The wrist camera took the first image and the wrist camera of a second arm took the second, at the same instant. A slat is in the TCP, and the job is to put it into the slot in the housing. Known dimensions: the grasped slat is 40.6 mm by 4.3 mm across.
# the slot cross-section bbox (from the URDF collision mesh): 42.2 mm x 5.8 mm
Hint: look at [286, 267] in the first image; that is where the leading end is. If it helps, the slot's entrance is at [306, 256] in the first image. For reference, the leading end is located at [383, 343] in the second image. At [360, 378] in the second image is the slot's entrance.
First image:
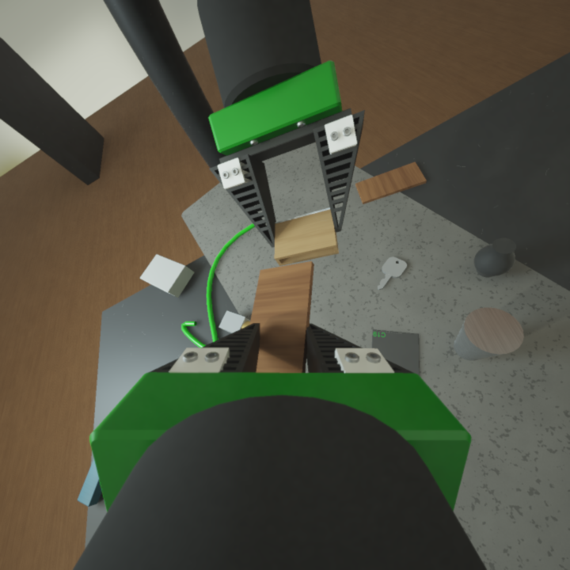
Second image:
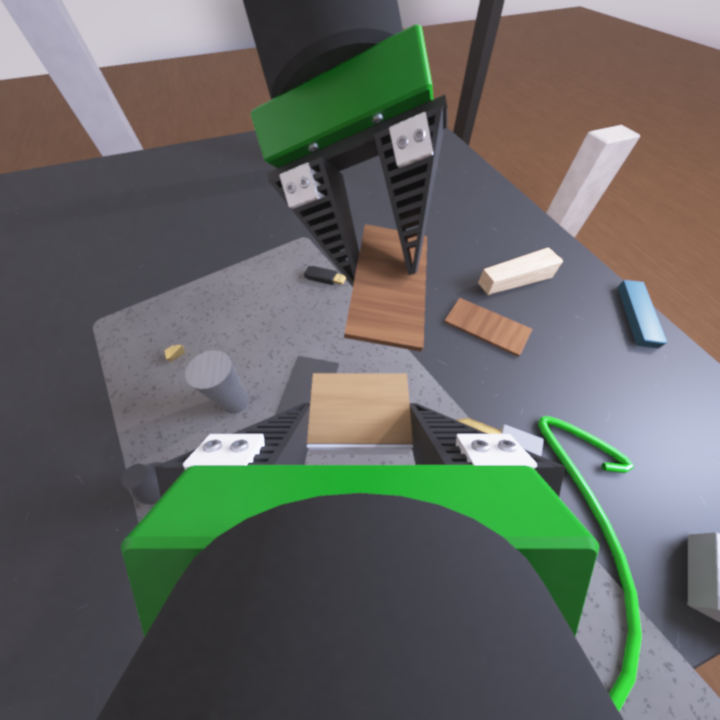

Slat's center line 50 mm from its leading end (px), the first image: [276, 337]
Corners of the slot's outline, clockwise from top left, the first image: [278, 259], [333, 247], [334, 252], [281, 263]
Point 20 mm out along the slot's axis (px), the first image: [307, 279]
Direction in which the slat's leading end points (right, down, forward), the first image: [0.12, -0.89, 0.45]
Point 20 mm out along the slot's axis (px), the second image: [360, 346]
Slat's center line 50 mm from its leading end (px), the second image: [391, 272]
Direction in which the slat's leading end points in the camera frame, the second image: [-0.13, 0.86, -0.50]
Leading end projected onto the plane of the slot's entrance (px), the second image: [384, 367]
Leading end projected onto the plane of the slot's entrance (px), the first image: [285, 250]
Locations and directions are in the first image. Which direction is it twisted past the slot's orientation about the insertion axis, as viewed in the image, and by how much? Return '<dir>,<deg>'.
counterclockwise,7
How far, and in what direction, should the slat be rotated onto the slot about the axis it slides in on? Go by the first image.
7 degrees clockwise
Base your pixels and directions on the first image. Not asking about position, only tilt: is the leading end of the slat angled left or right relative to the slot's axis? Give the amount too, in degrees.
Right, 7°
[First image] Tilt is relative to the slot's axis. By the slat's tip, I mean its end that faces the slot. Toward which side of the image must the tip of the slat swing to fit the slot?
Left
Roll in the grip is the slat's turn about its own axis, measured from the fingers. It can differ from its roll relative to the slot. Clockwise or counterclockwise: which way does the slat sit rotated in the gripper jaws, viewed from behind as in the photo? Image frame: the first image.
Counterclockwise
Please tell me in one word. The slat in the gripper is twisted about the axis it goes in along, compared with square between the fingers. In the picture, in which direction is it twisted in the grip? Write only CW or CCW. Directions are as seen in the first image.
CCW
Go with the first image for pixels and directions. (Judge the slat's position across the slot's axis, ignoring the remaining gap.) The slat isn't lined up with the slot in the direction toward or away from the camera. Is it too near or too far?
Too near
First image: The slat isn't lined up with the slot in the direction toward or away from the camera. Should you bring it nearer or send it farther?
Farther
